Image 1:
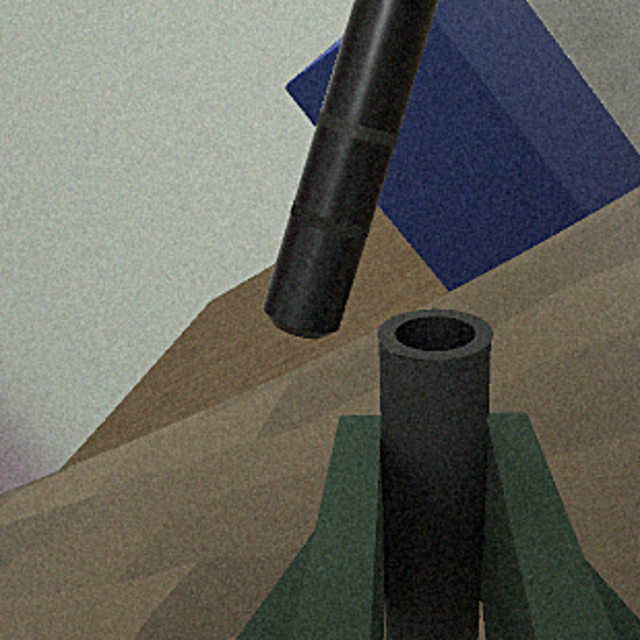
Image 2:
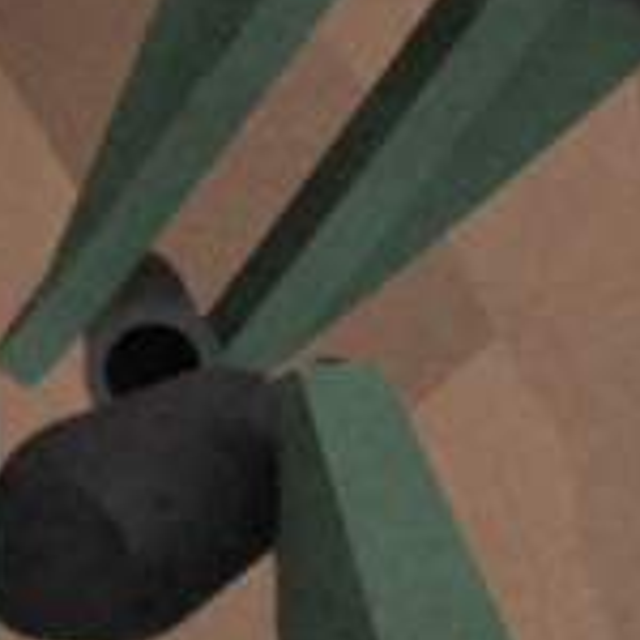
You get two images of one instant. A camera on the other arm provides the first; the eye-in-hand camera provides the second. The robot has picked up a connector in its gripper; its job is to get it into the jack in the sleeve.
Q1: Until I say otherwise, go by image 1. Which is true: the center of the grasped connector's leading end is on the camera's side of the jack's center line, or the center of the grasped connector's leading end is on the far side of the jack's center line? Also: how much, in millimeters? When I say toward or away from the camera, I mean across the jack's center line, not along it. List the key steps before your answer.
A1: Tip at (297, 327), jack at (435, 333)
Gap along the axis ≈ 3.5 mm
Pushed straight in, it lands at (299, 365)
Its miss has a component of 29.4 px towards the camera
Scale that way ≈ 5.37 px/mm
Offset = 29.4 / 5.37 = 5.5 mm
Final answer: Camera's side, 5.5 mm
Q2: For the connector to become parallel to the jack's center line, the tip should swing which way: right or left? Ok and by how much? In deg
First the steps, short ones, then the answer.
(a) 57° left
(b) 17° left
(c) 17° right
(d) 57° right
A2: Tip at (297, 327)
20 mm back along its center line: (369, 91)
If it were straight, that would be at (288, 84)
The difference has a component of 79.2 px right
At about 13.11 px/mm, that's 79.2 / 13.11 = 6.0 mm
Its back end leans asin(6.0 / 20) = 17° that way, so its tip points left
Final answer: c
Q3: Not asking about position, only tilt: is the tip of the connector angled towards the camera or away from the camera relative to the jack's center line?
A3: Towards
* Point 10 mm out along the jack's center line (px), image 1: (435, 227)
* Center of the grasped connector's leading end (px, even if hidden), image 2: (331, 398)
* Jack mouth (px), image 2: (152, 369)
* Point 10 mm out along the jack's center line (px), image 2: (159, 392)
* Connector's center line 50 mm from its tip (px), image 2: (109, 528)
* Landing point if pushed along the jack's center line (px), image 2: (325, 390)
